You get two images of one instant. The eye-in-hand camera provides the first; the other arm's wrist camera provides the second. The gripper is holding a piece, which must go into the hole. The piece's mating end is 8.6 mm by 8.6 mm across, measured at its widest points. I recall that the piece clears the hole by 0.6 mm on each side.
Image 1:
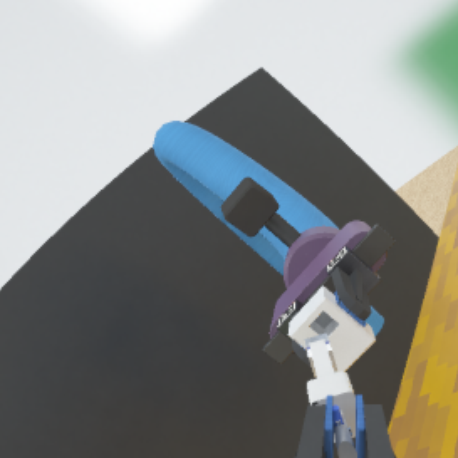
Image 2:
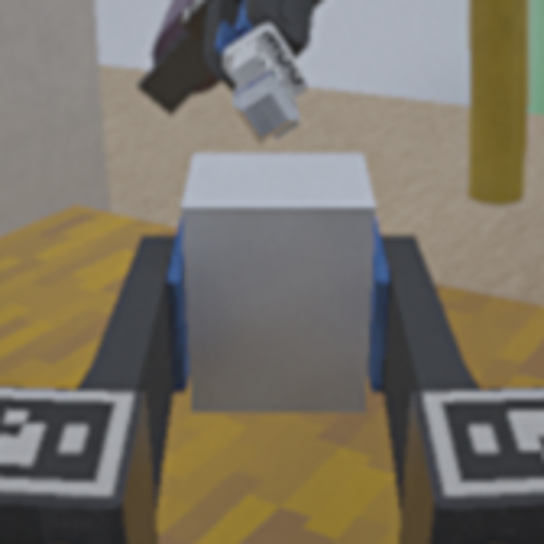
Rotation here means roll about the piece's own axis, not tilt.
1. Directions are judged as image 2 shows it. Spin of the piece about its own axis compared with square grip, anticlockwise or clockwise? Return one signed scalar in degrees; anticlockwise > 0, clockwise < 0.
-13

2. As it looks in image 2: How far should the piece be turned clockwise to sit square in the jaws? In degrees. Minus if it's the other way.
-13
